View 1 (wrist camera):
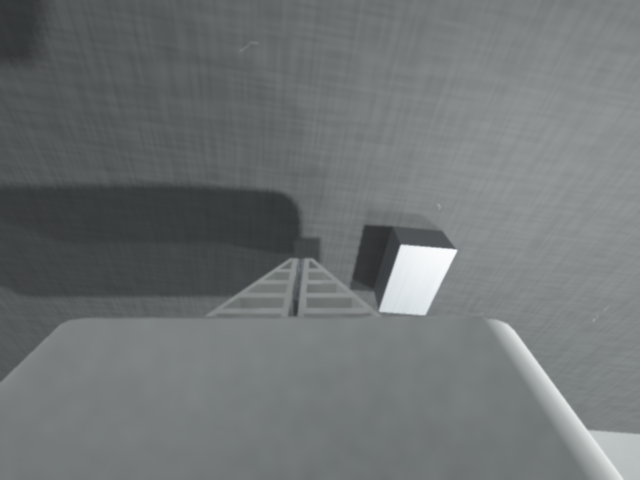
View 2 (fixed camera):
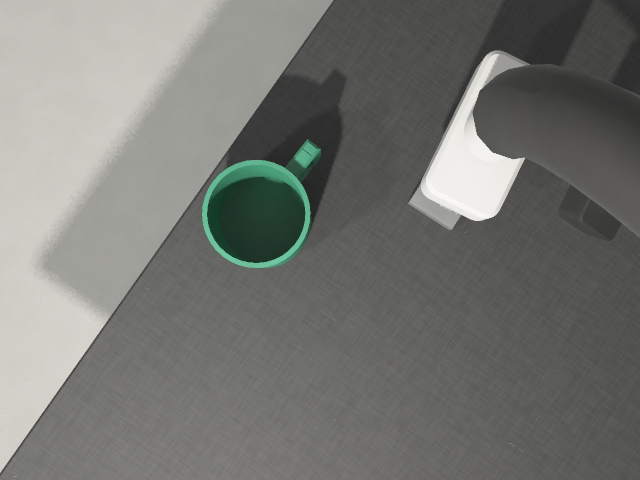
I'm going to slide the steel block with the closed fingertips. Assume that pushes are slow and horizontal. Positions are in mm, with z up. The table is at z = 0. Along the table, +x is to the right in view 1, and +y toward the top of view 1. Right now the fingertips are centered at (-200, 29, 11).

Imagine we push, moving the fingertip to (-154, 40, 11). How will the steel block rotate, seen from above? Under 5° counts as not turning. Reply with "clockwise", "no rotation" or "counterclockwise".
clockwise

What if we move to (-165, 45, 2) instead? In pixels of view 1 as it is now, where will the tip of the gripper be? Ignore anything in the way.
(378, 230)
